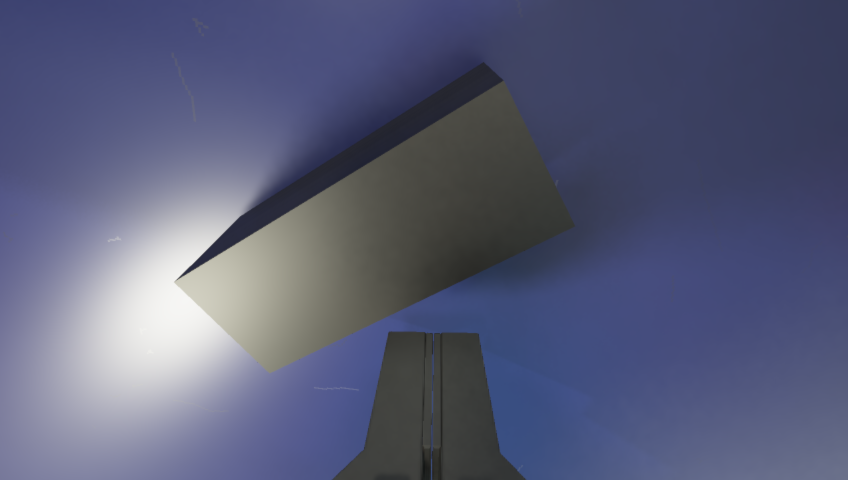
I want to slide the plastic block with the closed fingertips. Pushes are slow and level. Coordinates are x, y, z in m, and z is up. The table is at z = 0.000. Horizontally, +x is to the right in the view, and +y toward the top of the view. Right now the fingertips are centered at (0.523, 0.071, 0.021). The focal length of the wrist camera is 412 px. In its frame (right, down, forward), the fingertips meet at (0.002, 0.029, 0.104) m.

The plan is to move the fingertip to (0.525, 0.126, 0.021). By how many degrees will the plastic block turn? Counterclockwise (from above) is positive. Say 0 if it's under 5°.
35

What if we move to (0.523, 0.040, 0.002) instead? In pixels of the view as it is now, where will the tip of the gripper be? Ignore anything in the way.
(432, 385)

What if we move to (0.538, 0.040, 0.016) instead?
(481, 421)
